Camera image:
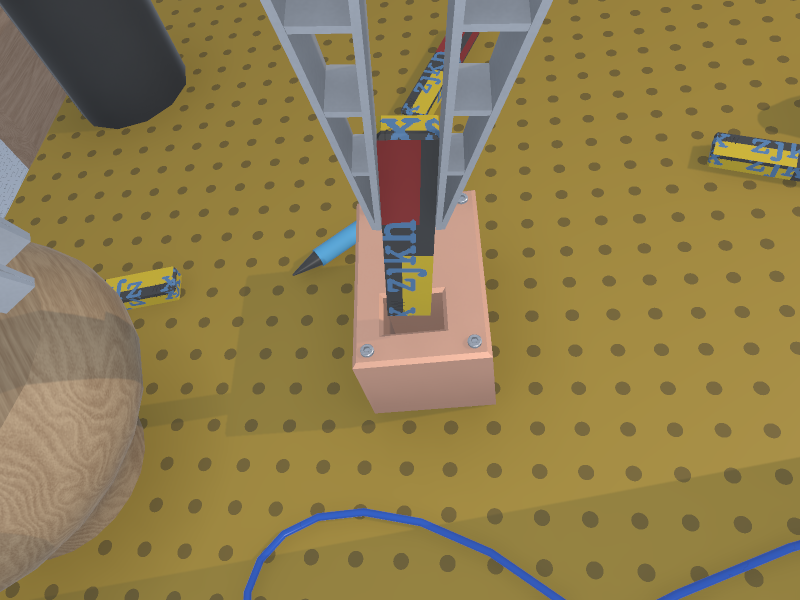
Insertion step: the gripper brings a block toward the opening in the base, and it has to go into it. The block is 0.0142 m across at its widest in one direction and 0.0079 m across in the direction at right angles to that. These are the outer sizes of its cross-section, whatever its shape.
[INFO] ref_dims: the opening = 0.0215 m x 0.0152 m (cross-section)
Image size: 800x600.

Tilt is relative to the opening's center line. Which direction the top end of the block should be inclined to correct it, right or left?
It should be inclined to the left.
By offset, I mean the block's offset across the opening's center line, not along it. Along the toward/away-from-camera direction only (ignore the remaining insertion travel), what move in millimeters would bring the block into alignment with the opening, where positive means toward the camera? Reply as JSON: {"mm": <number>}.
{"mm": -4.4}
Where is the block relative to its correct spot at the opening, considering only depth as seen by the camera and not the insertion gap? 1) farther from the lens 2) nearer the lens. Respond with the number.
2
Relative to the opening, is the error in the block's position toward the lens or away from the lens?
Toward the lens
